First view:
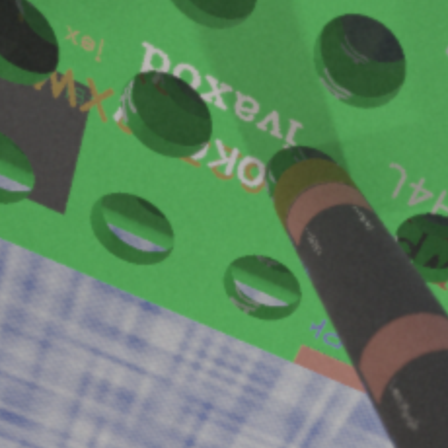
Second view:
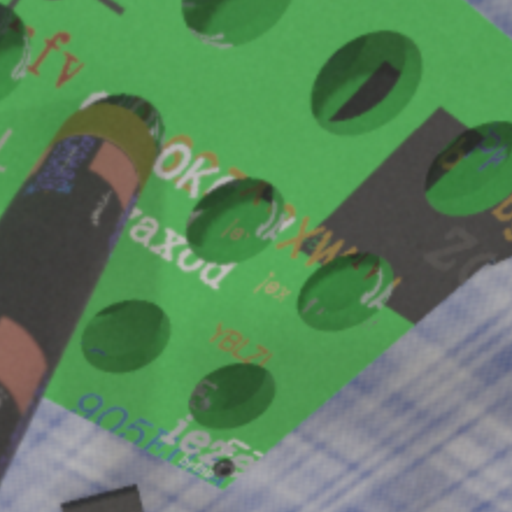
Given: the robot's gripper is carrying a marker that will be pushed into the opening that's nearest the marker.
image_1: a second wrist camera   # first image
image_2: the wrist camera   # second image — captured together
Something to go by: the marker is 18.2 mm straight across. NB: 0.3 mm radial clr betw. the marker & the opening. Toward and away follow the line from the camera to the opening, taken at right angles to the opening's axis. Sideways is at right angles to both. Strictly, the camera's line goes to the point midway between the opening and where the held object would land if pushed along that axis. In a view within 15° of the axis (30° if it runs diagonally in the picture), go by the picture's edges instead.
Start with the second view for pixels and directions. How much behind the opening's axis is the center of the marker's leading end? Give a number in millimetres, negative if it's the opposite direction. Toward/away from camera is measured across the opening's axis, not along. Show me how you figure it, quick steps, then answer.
The second view: leading end at [104, 151], opening at [113, 144]
The first view: leading end at [315, 197], opening at [306, 186]
Let g be the gap along the axis, d the offset away from the second view's camera, and s the offset to the right in the second view
s ≈ -1.9 mm
In the second view it looks 0.4 mm out along the axis: 0.47 g + 0.88 d + 0.01 s = 0.4
In the first view it looks 1.4 mm out along the axis: 0.49 g - 0.33 d + 0.81 s = 1.4
Solving: g = 4.6 mm, d = -2.0 mm
Final answer: -2.0
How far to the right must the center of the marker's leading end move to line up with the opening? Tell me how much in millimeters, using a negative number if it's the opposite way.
1.9
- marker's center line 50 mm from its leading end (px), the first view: [379, 305]
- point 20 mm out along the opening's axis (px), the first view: [285, 229]
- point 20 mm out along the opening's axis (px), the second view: [139, 193]
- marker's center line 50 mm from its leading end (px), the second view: [23, 292]
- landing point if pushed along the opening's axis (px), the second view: [98, 140]
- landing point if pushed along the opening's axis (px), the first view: [319, 188]
